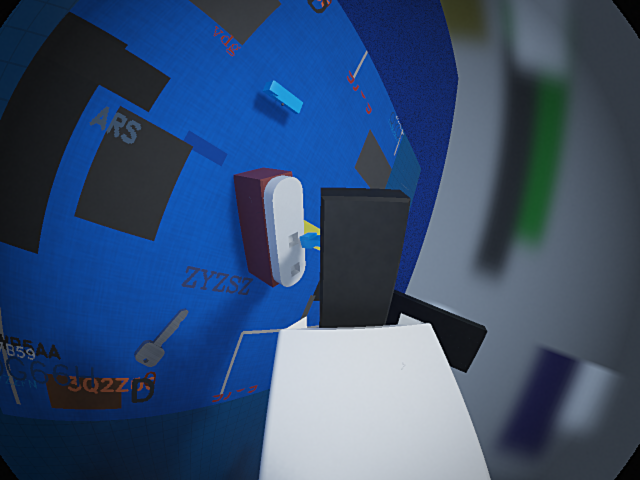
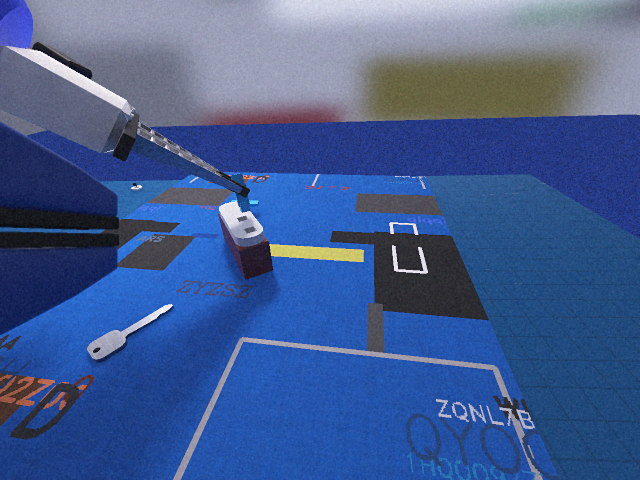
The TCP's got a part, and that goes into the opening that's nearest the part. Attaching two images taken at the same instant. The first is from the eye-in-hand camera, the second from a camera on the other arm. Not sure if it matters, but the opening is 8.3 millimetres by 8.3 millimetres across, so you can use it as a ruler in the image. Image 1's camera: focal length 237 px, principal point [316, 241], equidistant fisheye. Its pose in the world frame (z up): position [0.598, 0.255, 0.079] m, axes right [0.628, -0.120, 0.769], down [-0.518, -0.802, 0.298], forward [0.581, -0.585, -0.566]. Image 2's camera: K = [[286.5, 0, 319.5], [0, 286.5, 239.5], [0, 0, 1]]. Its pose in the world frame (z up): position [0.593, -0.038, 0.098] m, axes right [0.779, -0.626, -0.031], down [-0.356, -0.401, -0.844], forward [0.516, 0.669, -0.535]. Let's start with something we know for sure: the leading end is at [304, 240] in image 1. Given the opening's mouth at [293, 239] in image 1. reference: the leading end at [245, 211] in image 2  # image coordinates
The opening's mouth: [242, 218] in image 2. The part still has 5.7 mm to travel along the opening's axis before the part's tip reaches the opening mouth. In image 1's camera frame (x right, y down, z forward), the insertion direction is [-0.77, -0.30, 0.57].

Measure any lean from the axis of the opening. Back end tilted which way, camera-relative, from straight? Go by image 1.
Toward the camera.

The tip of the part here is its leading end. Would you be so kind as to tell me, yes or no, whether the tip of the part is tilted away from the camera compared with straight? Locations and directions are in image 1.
Yes

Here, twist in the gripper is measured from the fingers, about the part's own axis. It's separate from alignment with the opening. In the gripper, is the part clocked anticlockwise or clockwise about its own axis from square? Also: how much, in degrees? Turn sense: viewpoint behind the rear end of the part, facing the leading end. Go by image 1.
Unclear from this view: probably between 3 degrees clockwise and 26 degrees anticlockwise. A closer look or another angle would help.

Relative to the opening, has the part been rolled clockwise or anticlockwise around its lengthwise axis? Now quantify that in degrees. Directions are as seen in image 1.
Can't tell exactly from this view: probably between 10 degrees clockwise and 19 degrees anticlockwise. I'd look again from closer, or from another side.

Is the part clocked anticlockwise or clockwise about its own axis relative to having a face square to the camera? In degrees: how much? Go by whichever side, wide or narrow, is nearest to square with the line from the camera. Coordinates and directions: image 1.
Can't tell exactly from this view: somewhere between 2 degrees anticlockwise and 33 degrees anticlockwise. A closer look or another angle would help.

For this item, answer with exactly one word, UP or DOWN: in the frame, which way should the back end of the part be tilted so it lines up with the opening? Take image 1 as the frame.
DOWN

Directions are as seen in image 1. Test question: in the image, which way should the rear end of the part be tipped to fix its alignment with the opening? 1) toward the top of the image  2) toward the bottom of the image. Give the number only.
2
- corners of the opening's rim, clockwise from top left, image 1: [288, 236], [297, 231], [298, 243], [289, 248]
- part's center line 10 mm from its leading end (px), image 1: [316, 240]
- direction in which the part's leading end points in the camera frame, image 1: [-0.73, -0.02, 0.69]
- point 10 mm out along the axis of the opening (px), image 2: [240, 207]
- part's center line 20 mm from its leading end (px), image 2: [239, 187]
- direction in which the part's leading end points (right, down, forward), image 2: [0.18, 0.94, 0.29]
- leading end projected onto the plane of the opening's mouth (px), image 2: [246, 217]
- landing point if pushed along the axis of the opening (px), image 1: [297, 237]

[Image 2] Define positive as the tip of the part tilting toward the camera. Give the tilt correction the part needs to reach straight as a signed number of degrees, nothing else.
-17

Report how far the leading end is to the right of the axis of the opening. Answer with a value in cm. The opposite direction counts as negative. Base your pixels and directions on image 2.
+0.36

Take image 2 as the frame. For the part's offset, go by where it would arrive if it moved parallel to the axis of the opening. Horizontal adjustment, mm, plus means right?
-3.6 mm
